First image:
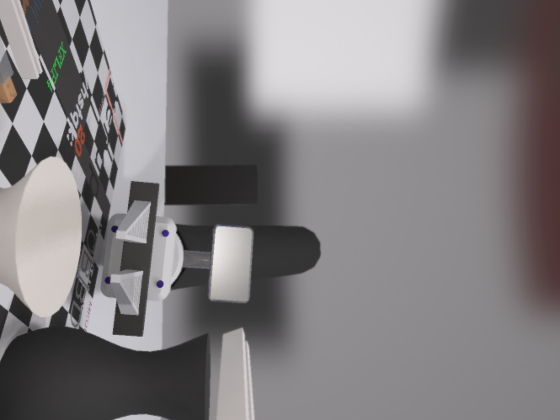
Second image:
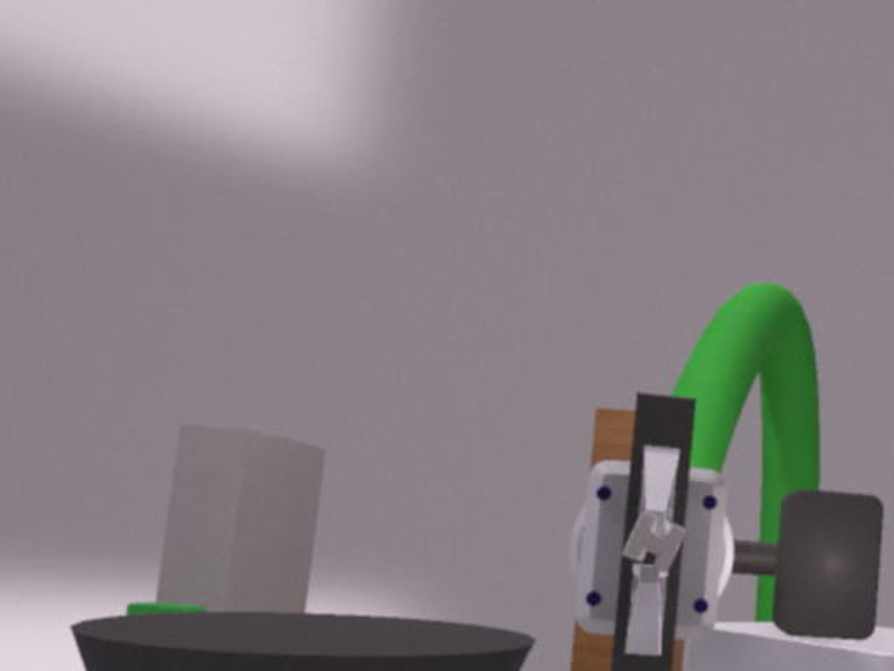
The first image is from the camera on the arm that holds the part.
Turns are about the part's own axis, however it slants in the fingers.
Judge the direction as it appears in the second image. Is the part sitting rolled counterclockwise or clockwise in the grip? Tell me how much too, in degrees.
clockwise, 18.9 degrees
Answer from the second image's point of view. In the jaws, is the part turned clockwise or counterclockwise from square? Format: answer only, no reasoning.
clockwise
